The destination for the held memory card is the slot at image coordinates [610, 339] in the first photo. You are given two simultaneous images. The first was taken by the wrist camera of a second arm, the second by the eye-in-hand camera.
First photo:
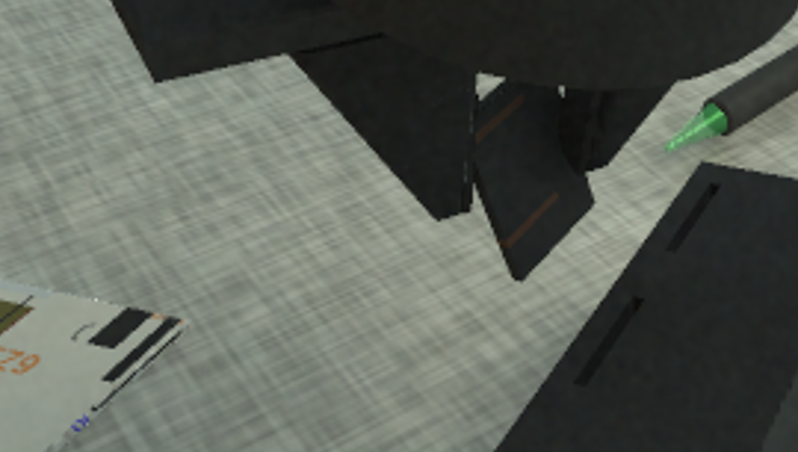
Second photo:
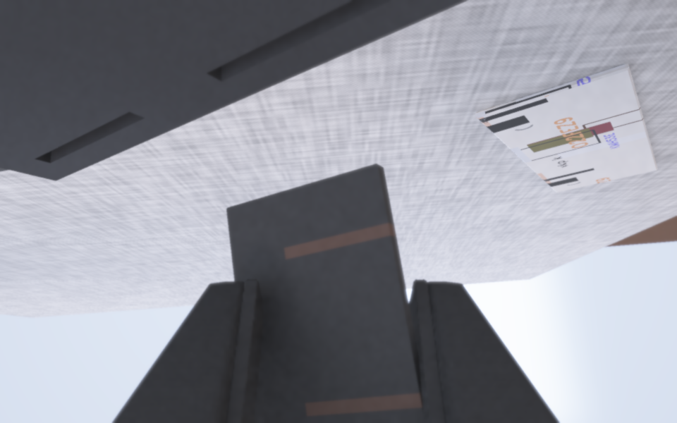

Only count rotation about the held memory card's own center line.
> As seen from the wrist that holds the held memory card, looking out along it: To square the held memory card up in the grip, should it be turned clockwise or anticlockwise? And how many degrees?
clockwise, 27.0°

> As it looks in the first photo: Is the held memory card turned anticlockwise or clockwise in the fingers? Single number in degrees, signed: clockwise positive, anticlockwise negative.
-27.0
